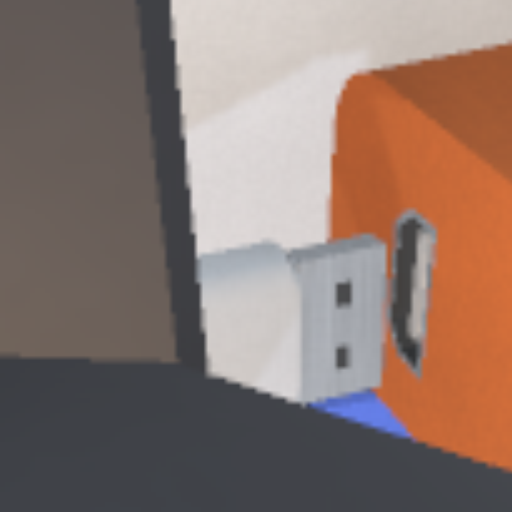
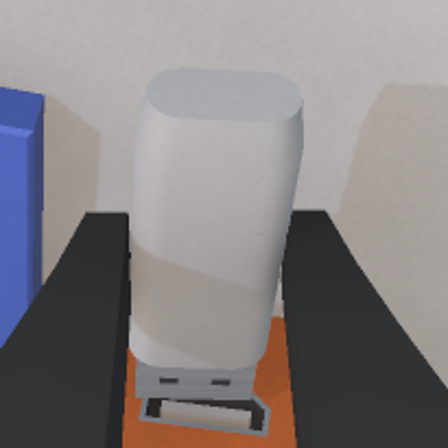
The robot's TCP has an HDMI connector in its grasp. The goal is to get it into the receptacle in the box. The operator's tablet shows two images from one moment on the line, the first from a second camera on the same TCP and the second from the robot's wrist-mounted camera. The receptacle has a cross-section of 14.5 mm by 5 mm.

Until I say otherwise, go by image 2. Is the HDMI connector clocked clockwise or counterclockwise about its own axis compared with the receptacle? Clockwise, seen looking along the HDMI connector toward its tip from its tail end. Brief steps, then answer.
Across its tip, its midline runs from [135, 383] to [249, 385]
Matched to the receptacle, that would run from [136, 375] to [249, 392]
So it's rolled about 8° counterclockwise
Answer: Counterclockwise

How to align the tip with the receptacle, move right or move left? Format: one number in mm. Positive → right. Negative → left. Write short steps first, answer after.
Tip at [192, 384], receptacle at [206, 406]
Gap along the axis ≈ 2.8 mm
Pushed straight in, it lands at [192, 396]
Its miss has a component of 14.4 px left
Scale that way ≈ 8.08 px/mm
Offset = 14.4 / 8.08 = 1.8 mm
Answer: 1.8

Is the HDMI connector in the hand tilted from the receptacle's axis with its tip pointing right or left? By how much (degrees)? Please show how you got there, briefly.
Tip at [192, 384]
50 mm back along its center line: [224, 98]
If it were straight, that would be at [203, 87]
The difference has a component of 21.2 px right
At about 10.9 px/mm, that's 21.2 / 10.9 = 1.9 mm
Its tail end leans asin(1.9 / 50) = 2° that way, so its tip points left
Answer: Left, 2 degrees

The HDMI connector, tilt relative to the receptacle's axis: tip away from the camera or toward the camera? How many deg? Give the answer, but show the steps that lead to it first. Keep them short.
If it were straight, the HDMI connector would be seen about 33° from end-on
It's seen about 32° from end-on
Its tail end leans 33 - 32 = 1° toward the camera, so its tip points away from the camera
Answer: Away, 1 degree

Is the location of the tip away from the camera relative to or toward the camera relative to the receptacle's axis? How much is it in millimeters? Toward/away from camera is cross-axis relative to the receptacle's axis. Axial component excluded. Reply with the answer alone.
Away, 1.4 mm

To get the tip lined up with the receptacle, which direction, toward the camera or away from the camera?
Toward
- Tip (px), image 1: [372, 306]
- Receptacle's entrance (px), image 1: [409, 288]
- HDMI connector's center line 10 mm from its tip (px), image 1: [272, 328]
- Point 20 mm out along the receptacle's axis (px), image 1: [200, 339]
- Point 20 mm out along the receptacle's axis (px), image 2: [211, 311]
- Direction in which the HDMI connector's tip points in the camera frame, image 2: [-0.09, 0.57, 0.82]
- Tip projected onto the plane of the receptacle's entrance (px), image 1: [401, 299]

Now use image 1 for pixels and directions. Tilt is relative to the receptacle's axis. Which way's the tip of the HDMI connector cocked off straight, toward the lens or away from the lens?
Away

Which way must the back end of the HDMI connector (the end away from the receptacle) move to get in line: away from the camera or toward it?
Away from the camera
